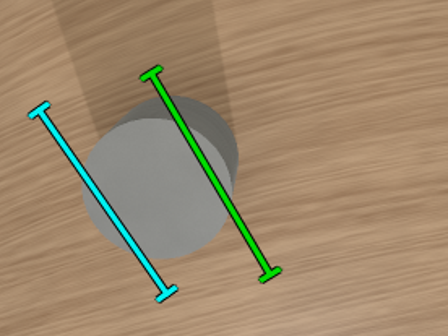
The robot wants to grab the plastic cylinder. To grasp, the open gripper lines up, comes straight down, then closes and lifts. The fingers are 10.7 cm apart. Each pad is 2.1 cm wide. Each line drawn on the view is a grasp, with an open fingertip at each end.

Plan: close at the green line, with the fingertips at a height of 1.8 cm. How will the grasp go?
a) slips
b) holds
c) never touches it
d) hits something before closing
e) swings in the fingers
b
